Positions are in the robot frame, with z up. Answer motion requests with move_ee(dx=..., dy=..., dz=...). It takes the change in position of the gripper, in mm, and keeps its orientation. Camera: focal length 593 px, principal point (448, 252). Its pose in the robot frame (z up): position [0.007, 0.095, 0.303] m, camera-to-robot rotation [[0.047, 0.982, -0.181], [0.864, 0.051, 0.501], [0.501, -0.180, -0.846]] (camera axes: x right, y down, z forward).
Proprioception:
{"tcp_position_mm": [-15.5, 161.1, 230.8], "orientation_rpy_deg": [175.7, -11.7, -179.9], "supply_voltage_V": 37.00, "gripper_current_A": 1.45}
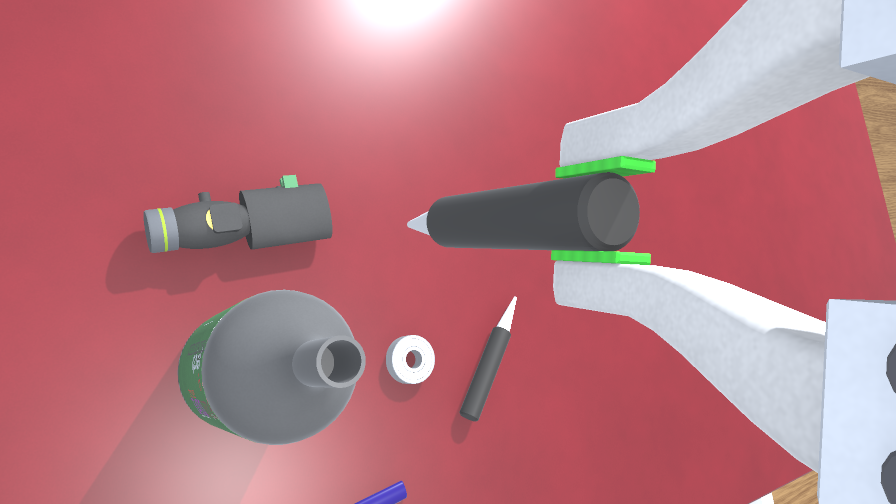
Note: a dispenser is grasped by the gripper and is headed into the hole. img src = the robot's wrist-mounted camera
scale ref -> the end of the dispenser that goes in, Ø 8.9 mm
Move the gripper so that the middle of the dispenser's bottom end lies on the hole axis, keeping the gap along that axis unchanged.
move_ee(dx=35.1, dy=-10.2, dz=0.0)
